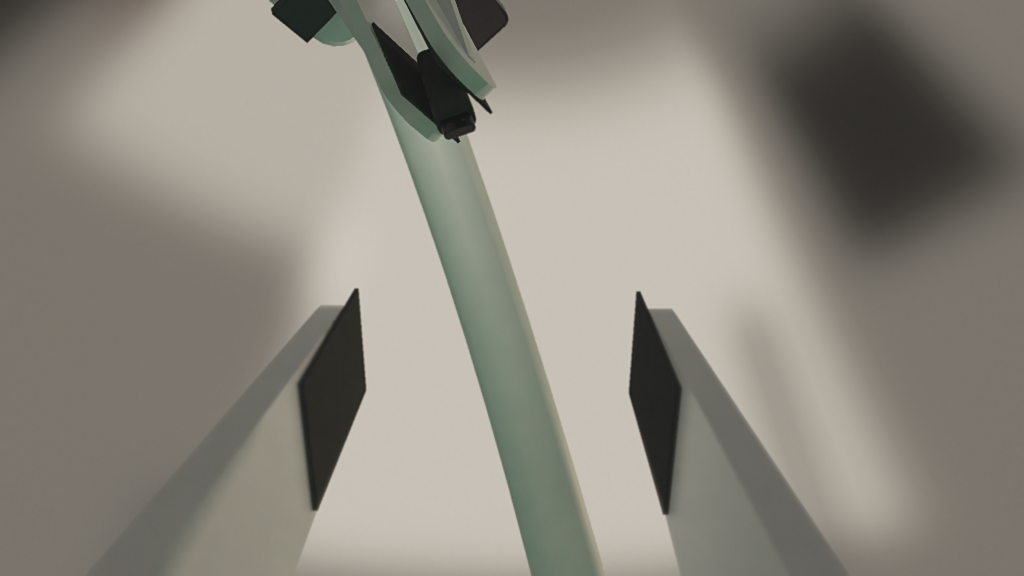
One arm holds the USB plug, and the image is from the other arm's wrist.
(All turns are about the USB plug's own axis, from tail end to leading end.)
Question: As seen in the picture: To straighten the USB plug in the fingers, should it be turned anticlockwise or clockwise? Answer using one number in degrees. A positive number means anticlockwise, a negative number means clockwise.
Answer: +26.2
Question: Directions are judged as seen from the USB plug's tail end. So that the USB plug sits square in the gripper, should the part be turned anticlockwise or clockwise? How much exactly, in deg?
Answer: 26.2 degrees clockwise
